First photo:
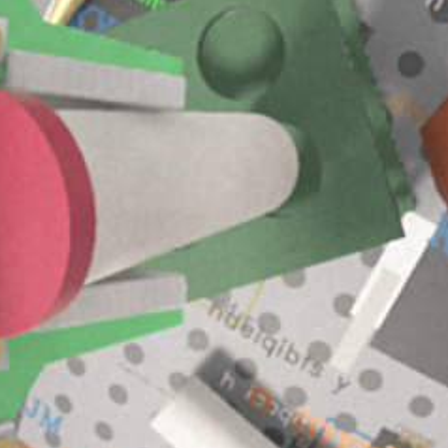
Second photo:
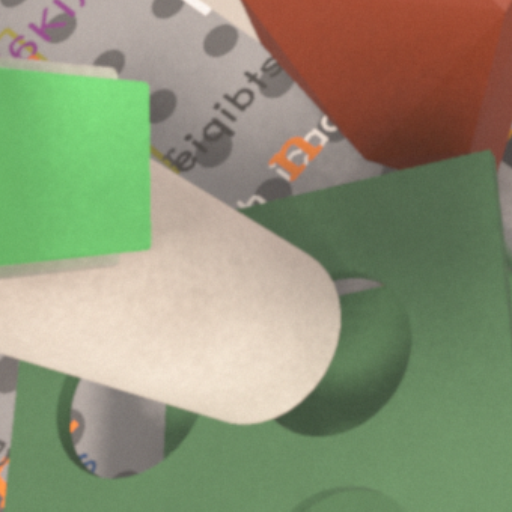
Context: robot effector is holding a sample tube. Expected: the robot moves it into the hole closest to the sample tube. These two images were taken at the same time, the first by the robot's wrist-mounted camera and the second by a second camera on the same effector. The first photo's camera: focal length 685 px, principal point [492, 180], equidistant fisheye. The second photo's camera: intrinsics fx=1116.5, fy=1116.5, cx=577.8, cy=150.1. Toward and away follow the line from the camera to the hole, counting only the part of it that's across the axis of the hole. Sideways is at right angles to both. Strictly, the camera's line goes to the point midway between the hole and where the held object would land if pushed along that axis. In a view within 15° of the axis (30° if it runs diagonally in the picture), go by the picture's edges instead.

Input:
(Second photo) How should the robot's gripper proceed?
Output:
Swing the sample tube's rear end 5 degrees toward the top of the picture, pivoting on its tip. Shift the sample tube 3 mm toward the top of the picture and 2 mm nearer to the camera. Then slide it straight in.
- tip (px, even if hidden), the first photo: [251, 164]
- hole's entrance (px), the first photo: [276, 170]
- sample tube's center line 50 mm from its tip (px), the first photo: [160, 180]
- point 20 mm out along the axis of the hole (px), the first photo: [255, 179]
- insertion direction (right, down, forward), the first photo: [-0.05, -0.13, 0.99]
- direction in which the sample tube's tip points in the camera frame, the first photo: [0.02, -0.08, 1.00]
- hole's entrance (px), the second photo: [331, 351]
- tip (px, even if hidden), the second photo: [261, 334]
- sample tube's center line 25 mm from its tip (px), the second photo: [157, 286]
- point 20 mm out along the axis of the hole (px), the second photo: [272, 311]
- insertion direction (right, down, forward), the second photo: [0.22, 0.44, 0.87]
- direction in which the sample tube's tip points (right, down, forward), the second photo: [0.28, 0.38, 0.88]
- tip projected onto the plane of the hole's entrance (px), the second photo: [308, 363]
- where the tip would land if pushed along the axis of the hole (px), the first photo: [267, 158]
